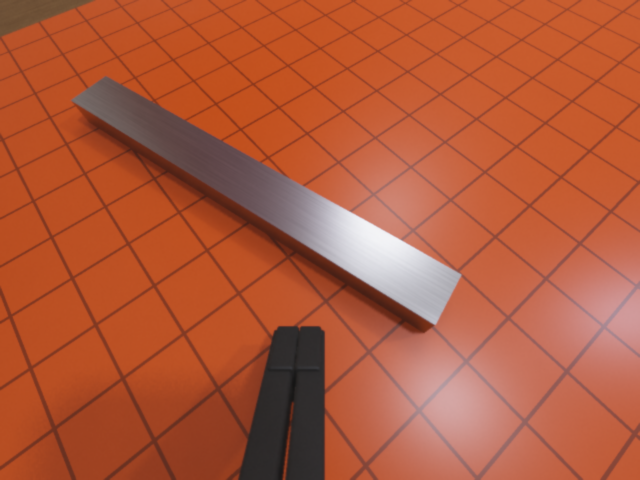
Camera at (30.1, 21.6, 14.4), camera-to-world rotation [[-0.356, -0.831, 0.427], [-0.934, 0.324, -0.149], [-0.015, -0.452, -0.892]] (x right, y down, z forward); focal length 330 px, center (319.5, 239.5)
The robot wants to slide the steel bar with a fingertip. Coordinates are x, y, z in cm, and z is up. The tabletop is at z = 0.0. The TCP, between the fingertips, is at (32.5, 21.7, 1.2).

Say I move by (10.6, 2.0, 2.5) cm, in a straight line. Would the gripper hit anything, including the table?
No.

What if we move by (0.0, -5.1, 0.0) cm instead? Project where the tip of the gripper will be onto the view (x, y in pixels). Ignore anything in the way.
(417, 295)

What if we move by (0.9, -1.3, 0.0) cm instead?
(323, 308)

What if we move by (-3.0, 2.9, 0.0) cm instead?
(247, 458)
